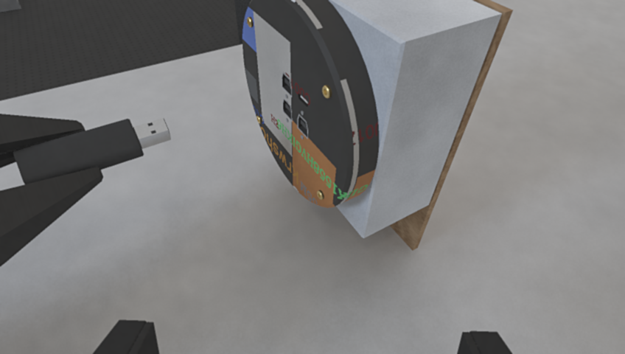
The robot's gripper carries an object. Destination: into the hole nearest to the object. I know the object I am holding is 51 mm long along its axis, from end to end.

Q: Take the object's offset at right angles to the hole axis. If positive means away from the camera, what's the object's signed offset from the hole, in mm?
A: +2.3 mm
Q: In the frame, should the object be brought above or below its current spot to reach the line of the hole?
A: Above
